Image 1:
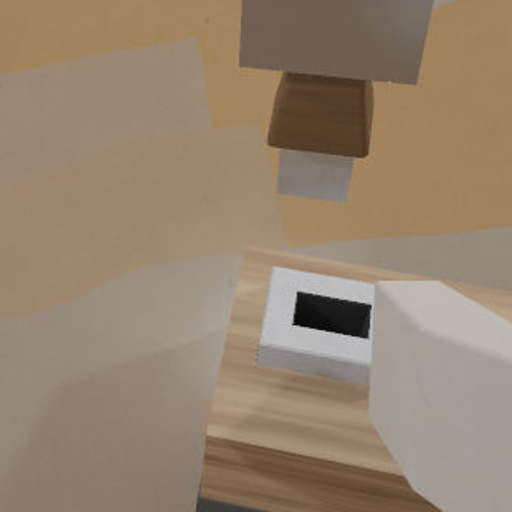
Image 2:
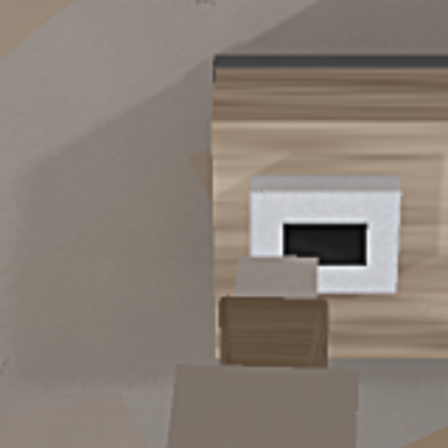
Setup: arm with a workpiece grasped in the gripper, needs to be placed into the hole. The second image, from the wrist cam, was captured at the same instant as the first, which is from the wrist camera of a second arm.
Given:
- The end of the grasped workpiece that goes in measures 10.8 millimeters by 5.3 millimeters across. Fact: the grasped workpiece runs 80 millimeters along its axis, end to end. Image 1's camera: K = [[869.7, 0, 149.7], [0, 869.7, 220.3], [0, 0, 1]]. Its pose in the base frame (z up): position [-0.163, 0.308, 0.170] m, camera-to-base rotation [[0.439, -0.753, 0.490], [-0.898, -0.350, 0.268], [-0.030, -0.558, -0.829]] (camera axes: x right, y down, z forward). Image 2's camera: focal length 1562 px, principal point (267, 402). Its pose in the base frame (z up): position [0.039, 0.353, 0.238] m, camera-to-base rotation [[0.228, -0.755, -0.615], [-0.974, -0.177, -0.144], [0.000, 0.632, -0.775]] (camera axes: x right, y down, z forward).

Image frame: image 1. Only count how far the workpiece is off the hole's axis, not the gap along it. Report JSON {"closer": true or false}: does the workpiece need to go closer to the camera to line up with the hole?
{"closer": true}

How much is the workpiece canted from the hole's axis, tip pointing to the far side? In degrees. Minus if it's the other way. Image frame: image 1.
6.6

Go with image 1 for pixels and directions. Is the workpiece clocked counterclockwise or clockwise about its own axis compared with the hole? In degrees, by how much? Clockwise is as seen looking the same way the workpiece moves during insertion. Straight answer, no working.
0.0 degrees

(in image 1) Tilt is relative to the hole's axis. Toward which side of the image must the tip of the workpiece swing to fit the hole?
Left

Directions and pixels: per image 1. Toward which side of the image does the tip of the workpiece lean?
Right
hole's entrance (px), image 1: (332, 314)
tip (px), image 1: (313, 185)
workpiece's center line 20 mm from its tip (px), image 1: (324, 97)
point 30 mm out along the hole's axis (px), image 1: (364, 195)
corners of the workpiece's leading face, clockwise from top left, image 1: (282, 169), (347, 177), (344, 202), (278, 193)
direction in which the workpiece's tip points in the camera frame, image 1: [0.07, 0.58, 0.81]
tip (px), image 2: (278, 271)
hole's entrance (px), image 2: (324, 244)
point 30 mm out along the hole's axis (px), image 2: (331, 340)
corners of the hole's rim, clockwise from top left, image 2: (284, 224), (365, 224), (364, 264), (284, 264)
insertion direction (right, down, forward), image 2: [0.00, -0.52, 0.85]
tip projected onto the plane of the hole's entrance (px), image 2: (277, 202)
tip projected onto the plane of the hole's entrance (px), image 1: (294, 275)

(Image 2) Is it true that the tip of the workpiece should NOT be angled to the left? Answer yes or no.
no

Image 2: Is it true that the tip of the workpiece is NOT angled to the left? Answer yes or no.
yes
